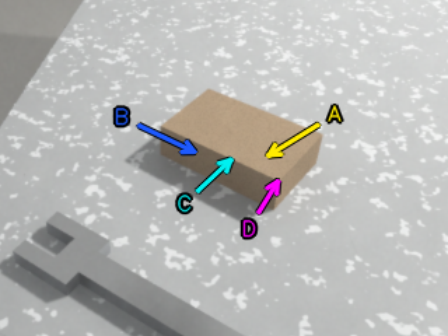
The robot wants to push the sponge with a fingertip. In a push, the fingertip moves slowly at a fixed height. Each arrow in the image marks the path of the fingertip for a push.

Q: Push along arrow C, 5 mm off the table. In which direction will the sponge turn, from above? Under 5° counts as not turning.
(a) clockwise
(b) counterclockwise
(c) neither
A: c
